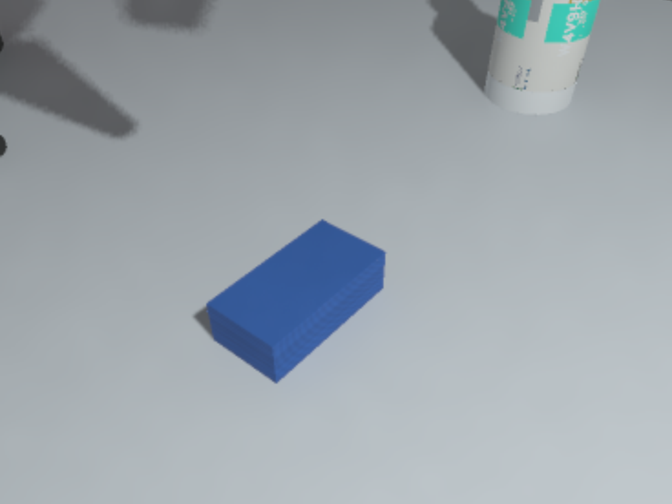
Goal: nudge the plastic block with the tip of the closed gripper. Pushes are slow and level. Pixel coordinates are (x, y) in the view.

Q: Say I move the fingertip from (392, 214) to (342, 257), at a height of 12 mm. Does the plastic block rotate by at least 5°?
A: No
